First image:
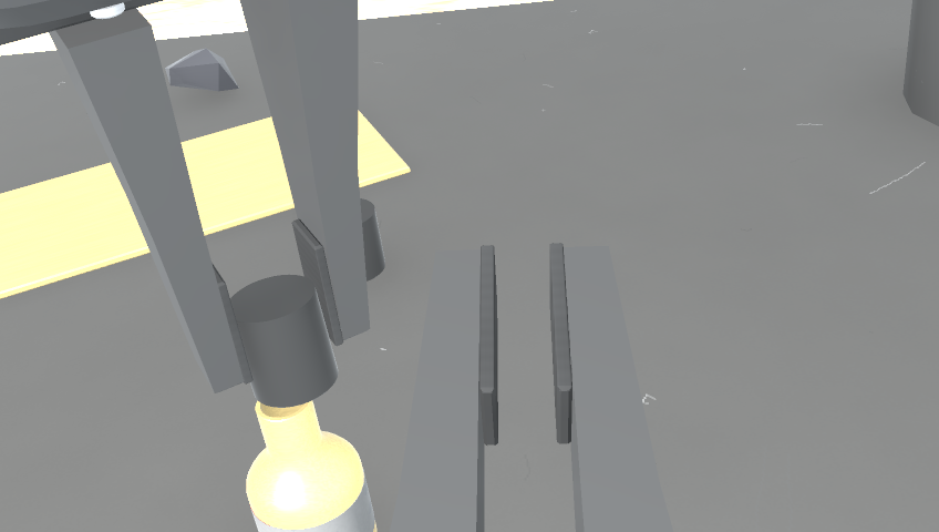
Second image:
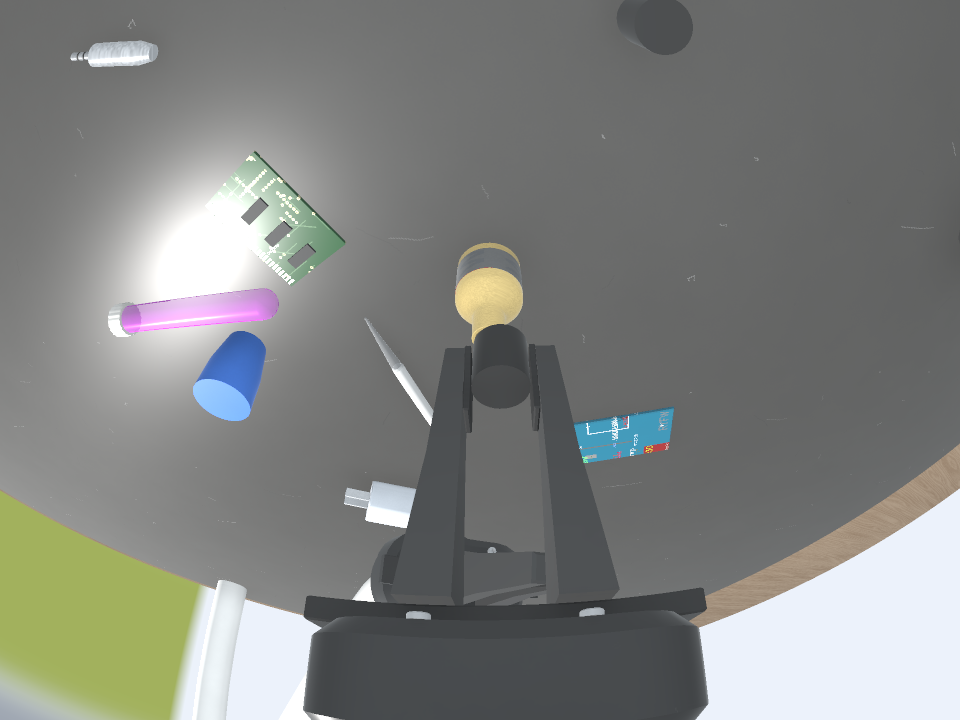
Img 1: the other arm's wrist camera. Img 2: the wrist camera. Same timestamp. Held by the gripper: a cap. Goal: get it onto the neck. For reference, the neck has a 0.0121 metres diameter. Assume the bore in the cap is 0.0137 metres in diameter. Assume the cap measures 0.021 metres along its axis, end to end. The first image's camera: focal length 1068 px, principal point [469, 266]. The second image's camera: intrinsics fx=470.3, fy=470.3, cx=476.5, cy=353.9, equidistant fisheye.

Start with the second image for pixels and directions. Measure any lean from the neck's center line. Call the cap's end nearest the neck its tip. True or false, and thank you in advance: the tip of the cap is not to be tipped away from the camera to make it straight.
True

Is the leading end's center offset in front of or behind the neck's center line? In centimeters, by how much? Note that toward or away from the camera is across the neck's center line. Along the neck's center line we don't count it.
In front, 0.03 cm

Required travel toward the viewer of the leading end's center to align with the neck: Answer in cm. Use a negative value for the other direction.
-0.03

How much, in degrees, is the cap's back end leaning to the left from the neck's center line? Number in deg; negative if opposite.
0

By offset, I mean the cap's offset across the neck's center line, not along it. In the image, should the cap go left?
Yes

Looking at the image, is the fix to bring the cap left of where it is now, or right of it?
The fix is to bring it left.
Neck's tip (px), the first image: [283, 401]
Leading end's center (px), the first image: [296, 382]
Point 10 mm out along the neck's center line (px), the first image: [272, 365]
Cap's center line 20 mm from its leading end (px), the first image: [272, 302]
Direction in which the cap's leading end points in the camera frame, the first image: [0.17, 0.86, 0.48]
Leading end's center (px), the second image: [500, 345]
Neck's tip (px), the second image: [489, 339]
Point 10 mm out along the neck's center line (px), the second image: [489, 359]
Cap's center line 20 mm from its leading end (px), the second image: [500, 385]
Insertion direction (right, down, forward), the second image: [0.02, -0.70, 0.71]
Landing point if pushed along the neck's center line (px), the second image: [500, 338]
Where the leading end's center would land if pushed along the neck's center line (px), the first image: [299, 394]
